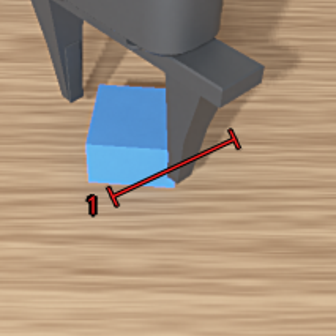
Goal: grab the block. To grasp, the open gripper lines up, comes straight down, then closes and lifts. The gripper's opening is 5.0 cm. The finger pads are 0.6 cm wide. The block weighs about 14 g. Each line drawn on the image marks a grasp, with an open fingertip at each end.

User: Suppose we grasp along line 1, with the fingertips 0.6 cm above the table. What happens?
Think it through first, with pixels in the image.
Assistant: Open fingertips: (112, 196) and (234, 139)
Way in: clear.
The fingers overlap it by 1.1 cm from their tips.
They meet a corner or a slope.
That's too steep for friction to hold.
Answer: It slips out as the fingers close.
